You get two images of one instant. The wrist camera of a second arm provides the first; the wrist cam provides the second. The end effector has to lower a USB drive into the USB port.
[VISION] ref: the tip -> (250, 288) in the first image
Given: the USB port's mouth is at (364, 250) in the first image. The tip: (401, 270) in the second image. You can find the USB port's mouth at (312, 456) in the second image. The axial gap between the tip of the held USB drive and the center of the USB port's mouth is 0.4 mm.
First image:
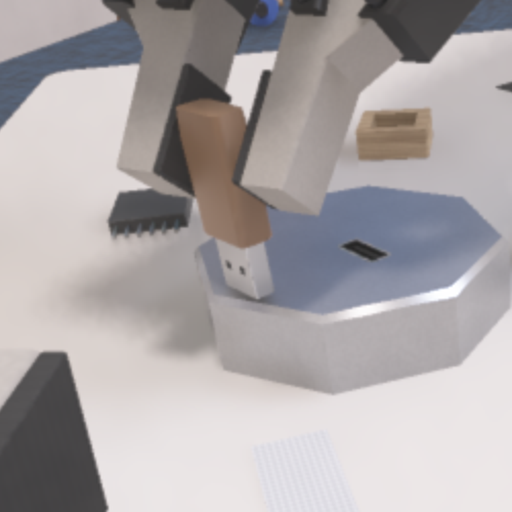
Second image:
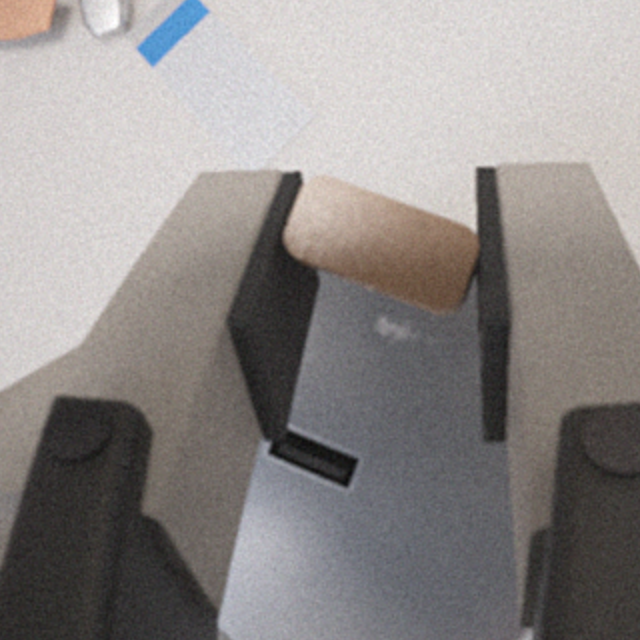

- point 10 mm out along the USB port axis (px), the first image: (359, 208)
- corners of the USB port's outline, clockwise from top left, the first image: (339, 246), (356, 239), (389, 254), (372, 261)
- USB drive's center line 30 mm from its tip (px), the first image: (218, 148)
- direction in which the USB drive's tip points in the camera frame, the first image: [0.10, 0.85, 0.52]
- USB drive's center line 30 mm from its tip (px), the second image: (386, 250)
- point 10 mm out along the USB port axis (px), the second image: (295, 472)
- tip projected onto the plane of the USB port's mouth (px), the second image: (401, 271)
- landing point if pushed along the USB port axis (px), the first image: (250, 290)
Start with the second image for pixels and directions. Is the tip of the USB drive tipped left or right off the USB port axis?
left
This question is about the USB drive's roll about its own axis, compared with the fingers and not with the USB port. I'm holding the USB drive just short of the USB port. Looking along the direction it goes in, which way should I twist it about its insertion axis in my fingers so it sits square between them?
Counterclockwise
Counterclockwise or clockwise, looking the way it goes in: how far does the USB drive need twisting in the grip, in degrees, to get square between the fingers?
counterclockwise, 21 degrees
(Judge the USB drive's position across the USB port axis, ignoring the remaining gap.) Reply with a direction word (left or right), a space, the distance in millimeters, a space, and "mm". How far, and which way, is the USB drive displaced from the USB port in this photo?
right 12.1 mm
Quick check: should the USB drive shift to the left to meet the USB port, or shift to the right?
It should shift to the left.
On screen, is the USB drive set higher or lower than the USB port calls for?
higher
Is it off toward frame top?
Yes
